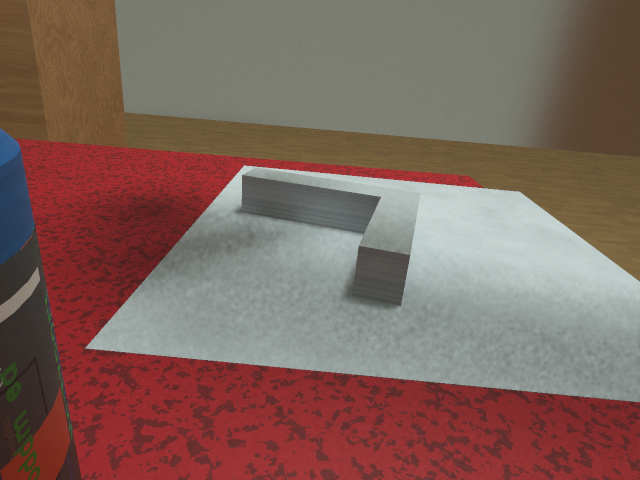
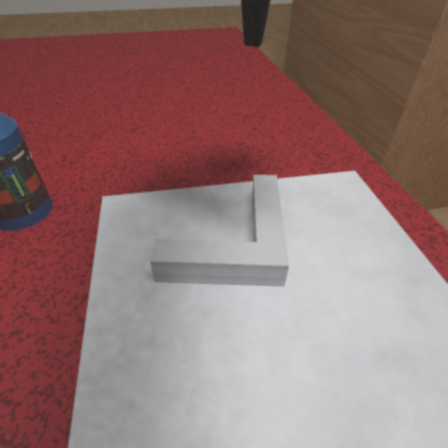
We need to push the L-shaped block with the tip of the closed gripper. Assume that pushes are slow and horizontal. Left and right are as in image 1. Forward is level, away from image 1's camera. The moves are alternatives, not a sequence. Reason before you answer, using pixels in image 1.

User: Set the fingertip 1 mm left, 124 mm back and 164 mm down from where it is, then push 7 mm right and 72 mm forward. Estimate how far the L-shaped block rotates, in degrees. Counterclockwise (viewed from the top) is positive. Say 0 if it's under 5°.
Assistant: Center of mass: (351, 217)
Path: (345, 327) to (351, 254)
Looking along the push, its line passes 2 mm right of the center of mass.
That leaves almost no lever to turn it.
Answer: 0

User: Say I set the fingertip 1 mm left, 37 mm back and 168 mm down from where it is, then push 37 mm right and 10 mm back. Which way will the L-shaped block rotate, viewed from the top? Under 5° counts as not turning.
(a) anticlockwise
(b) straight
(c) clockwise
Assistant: Center of mass: (351, 217)
Path: (336, 248) to (401, 260)
Looking along the push, its line passes 38 mm right of the center of mass.
Pushing on the right turns it counterclockwise.
Answer: a
